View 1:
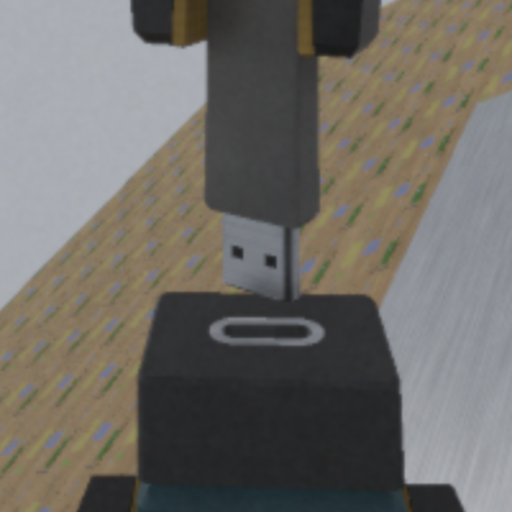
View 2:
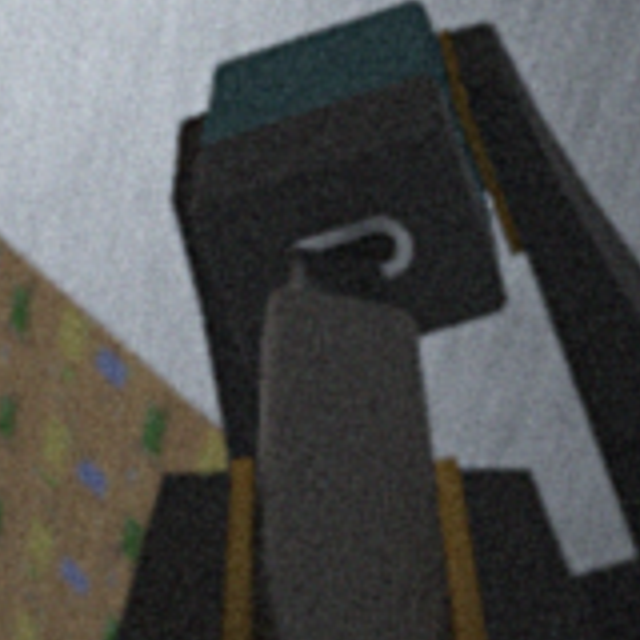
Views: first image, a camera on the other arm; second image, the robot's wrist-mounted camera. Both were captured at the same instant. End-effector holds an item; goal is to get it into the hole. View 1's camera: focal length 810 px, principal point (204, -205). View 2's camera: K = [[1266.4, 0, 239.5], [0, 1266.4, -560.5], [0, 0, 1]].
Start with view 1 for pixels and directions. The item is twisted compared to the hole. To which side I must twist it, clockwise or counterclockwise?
Counterclockwise

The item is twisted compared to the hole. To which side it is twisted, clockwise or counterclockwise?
Clockwise

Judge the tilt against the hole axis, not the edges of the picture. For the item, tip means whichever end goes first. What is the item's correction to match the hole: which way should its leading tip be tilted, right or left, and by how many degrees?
Right, 1.7 degrees

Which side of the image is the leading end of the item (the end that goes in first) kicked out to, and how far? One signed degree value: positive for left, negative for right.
1.7°

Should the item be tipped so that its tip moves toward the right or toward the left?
Its tip should move toward the right.

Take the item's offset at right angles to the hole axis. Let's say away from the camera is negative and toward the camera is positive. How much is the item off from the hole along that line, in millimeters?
-1.5 mm
